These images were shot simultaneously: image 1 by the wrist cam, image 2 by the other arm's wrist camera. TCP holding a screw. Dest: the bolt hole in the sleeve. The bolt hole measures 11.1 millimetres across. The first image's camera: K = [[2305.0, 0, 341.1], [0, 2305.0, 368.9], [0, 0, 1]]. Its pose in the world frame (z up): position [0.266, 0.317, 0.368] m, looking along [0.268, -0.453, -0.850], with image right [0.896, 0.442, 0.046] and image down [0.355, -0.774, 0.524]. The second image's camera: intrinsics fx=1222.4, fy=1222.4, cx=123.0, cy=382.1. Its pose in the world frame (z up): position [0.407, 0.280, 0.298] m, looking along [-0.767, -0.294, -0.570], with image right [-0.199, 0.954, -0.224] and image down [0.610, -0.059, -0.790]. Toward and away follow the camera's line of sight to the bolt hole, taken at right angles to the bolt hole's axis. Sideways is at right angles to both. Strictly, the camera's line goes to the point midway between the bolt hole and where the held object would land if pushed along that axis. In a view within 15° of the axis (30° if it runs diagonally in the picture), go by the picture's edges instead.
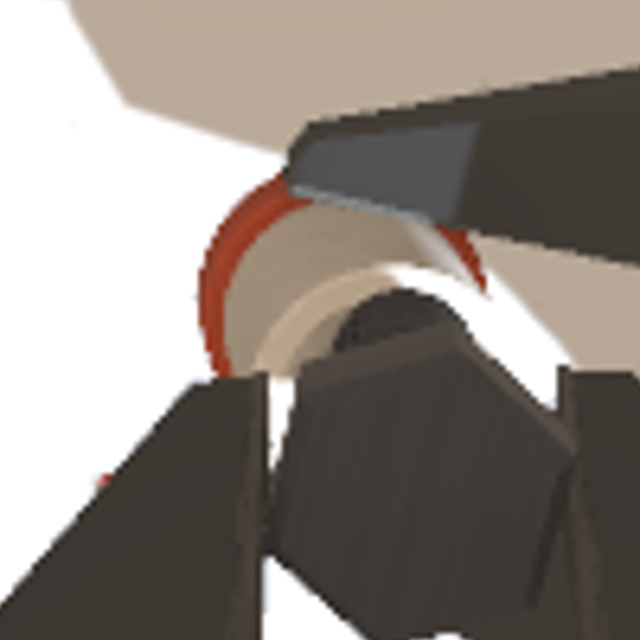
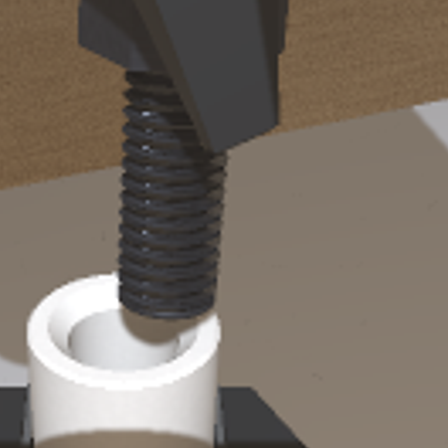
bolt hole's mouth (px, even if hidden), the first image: [386, 400]
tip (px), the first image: [403, 356]
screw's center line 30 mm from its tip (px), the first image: [418, 500]
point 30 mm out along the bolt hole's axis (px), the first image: [473, 583]
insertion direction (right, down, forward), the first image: [-0.15, -0.33, 0.93]
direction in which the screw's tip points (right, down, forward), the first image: [0.00, -0.27, 0.96]
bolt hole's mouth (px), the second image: [123, 324]
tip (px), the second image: [166, 299]
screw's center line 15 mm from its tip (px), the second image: [175, 150]
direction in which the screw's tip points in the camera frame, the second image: [-0.04, 0.87, 0.49]
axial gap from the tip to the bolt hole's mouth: 2.8 mm
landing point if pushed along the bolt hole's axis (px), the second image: [165, 323]
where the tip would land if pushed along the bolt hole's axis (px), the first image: [396, 343]
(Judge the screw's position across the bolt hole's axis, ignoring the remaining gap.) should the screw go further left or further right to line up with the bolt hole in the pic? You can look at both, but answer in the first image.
further left
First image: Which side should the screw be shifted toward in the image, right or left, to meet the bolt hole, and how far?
Left, 2.4 mm
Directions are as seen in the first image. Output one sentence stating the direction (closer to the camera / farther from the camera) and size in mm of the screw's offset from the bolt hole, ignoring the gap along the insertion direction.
The screw is 3.4 mm closer to the camera.
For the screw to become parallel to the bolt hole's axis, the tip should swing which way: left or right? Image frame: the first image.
left
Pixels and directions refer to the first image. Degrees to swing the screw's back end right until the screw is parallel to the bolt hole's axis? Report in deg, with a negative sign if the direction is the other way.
+6
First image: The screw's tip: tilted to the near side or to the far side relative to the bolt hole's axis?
far side
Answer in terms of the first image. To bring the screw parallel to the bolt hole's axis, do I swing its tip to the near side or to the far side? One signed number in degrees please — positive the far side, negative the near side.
-7
